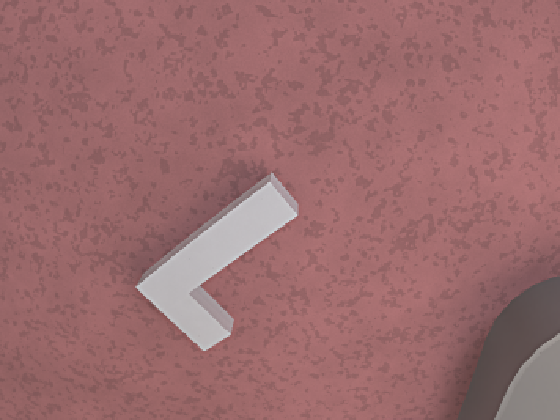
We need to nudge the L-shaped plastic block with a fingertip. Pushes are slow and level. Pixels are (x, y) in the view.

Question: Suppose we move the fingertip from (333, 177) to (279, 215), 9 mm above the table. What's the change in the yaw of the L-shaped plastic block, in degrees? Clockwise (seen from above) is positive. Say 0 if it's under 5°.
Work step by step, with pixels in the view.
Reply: In the view, it goes mostly left.
The center of mass is at (208, 266).
The push's line passes through the center of mass.
Pushing left, through the center of mass, slides it with almost no turn.
Answer: 0
